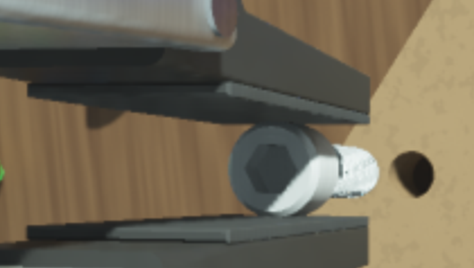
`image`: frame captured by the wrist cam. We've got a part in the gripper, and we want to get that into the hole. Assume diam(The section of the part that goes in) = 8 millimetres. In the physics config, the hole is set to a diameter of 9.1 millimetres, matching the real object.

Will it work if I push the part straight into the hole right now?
Yes. It's lined up and straight, so guide it straight in.

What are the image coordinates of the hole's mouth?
(411, 174)

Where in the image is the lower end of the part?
(355, 172)

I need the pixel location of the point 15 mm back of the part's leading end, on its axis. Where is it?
(317, 171)

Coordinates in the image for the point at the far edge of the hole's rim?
(388, 173)

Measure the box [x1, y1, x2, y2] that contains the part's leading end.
[332, 148, 378, 196]

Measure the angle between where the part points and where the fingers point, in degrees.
1

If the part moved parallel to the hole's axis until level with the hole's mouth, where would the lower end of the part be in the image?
(411, 175)

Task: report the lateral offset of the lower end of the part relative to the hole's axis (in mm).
0
